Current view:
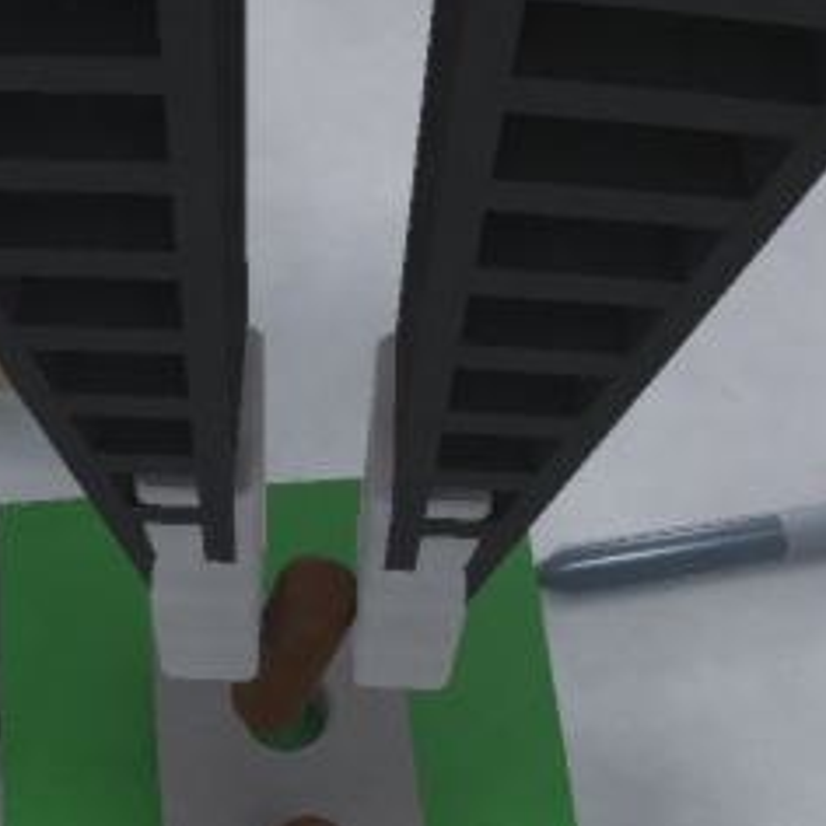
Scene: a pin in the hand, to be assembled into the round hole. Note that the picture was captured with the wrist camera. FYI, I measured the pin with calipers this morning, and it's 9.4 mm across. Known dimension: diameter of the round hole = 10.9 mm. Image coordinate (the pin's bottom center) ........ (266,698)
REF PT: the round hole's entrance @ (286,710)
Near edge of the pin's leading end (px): (265,725)
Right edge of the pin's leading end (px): (293,700)
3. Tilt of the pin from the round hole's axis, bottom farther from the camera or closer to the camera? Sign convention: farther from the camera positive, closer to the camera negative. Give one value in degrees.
+3.1
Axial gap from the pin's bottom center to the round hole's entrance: 7 mm
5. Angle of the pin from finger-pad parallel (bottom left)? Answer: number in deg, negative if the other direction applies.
+9.7
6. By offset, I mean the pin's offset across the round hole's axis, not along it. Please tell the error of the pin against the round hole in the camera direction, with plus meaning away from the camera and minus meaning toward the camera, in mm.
-1 mm
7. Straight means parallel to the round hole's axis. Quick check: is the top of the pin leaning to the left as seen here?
No.
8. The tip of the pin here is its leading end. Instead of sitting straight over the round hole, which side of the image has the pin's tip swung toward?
Left
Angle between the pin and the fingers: 10.0°
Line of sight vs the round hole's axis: 22.1°
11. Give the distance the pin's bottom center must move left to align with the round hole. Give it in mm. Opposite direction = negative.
-3
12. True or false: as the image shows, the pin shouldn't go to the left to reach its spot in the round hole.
True
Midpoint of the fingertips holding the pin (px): (307,609)
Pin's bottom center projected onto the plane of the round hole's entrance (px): (266,719)
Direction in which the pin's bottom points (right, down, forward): [-0.23, 0.37, 0.90]
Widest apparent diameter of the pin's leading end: 56 px
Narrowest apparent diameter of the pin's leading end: 52 px
